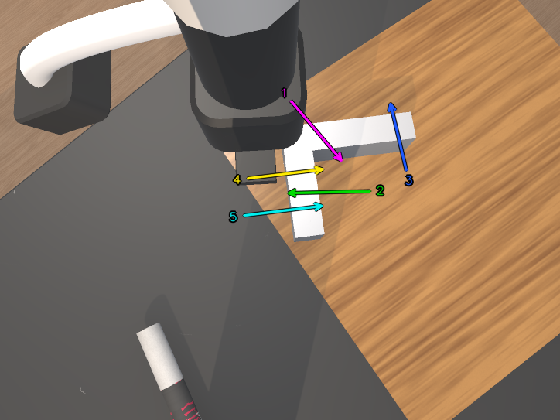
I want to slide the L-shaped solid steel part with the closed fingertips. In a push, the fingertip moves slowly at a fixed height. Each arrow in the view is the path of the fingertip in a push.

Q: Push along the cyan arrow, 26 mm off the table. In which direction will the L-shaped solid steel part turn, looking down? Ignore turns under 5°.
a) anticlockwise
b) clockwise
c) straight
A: a
